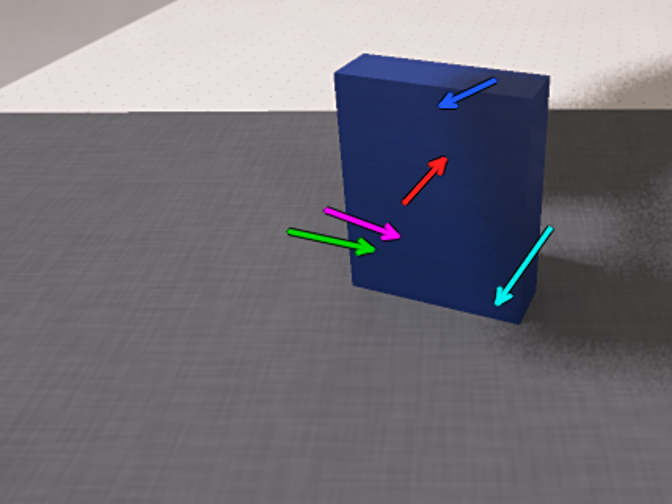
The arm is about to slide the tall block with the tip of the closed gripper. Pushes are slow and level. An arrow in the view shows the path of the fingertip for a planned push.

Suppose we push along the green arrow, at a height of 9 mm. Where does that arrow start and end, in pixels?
From (289, 231) to (371, 249)

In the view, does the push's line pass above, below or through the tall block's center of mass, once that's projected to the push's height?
Through it

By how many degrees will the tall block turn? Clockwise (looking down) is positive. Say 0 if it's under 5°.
0
